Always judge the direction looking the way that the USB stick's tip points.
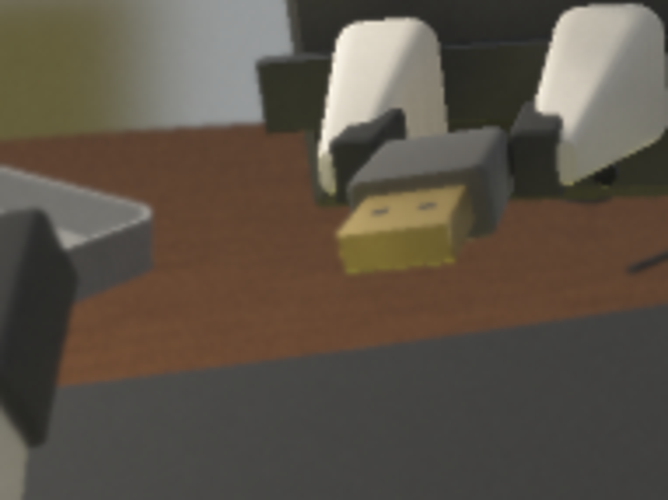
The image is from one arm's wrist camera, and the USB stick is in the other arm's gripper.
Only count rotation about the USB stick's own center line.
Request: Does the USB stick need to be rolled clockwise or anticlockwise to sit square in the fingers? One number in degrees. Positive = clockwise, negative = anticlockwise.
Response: -5.0
